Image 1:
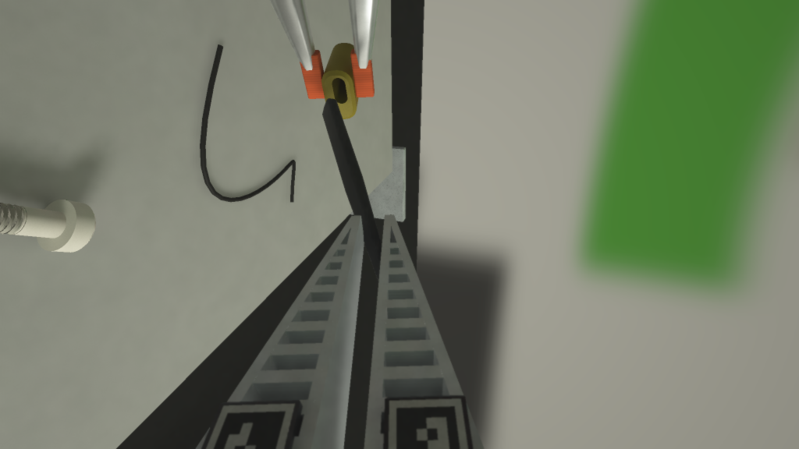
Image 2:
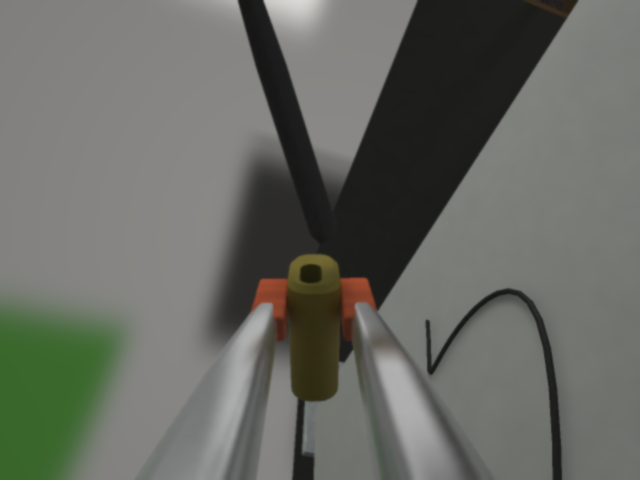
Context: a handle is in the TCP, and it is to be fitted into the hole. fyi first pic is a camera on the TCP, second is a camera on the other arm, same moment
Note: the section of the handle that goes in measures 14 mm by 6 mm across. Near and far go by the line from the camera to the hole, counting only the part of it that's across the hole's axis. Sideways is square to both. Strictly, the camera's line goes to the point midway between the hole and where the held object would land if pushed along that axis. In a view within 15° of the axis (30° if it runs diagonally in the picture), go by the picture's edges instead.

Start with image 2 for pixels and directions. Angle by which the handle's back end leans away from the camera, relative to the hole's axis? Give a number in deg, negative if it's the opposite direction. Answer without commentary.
13
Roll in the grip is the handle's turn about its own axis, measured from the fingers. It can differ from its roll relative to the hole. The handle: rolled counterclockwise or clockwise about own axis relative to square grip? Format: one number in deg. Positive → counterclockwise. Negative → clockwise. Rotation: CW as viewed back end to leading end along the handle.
-31
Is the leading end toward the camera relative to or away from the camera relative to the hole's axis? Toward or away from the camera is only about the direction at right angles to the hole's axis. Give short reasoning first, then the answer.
Image 2: leading end at [327, 240], hole at [310, 273]
Image 1: leading end at [328, 104], hole at [339, 91]
Let g be the gap along the axis, d the offset away from image 2's camera, and s the offset to the right in image 2
s ≈ 5.8 mm
In image 2 it looks 11.5 mm out along the axis: 0.9 g + 0.43 d - 0.01 s = 11.5
In image 1 it looks 9.2 mm out along the axis: 0.45 g + 0.83 d + 0.34 s = 9.2
Solving: g = 11.7 mm, d = 2.4 mm
Final answer: Away
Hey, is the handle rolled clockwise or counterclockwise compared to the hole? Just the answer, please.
Clockwise
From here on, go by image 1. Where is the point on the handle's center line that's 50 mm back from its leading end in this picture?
[348, 167]
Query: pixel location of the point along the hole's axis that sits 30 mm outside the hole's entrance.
[333, 116]
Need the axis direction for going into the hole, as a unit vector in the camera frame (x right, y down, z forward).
[-0.02, -0.72, 0.69]
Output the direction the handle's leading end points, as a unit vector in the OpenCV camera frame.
[-0.32, -0.82, 0.48]
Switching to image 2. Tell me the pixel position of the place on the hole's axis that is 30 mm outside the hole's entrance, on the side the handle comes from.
[310, 191]
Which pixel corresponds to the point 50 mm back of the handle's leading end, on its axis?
[282, 100]
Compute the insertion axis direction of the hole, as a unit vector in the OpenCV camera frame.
[0.00, 0.94, 0.35]
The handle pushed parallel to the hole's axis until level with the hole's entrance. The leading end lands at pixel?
[326, 270]
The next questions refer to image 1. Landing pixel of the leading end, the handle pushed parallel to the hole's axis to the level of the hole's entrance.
[330, 95]
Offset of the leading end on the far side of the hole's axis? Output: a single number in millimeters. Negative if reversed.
4.5
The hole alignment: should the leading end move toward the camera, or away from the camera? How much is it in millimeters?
Toward, 4.5 mm
